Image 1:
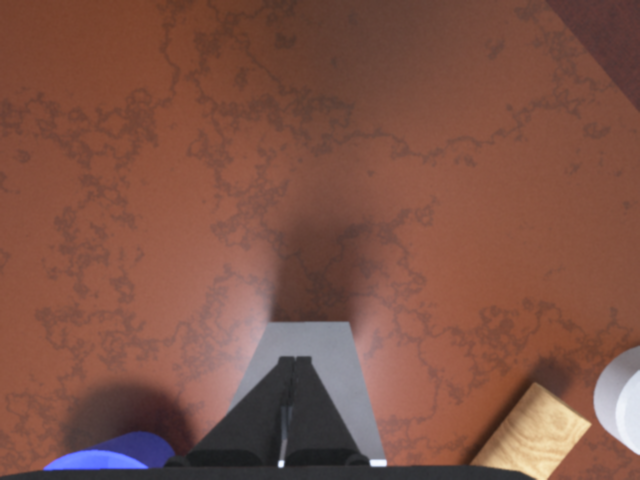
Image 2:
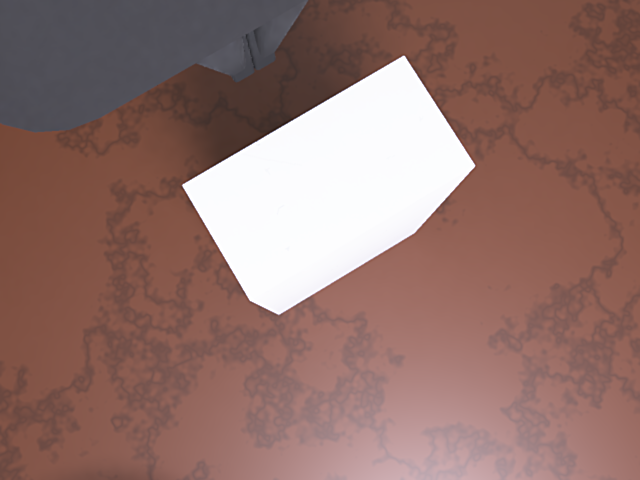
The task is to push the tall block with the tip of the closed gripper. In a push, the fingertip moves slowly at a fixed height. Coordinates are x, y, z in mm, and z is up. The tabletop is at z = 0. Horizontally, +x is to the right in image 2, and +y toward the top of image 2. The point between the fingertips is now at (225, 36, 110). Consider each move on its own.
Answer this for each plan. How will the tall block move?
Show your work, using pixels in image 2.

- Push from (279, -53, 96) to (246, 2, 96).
Center of mass: (327, 215)
Path: (437, 375) to (319, 182)
The push is 96 mm up, and the edge of the base is 17 mm past the center of mass.
Tipping takes table friction over about 0.2, and most tables have more.
Answer: It starts to tip over.

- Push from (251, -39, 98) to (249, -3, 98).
Center of mass: (327, 215)
Path: (339, 322) to (330, 197)
The push is 98 mm up, and the edge of the base is 20 mm past the center of mass.
Tipping takes table friction over about 0.2, and most tables have more.
Answer: It starts to tip over.
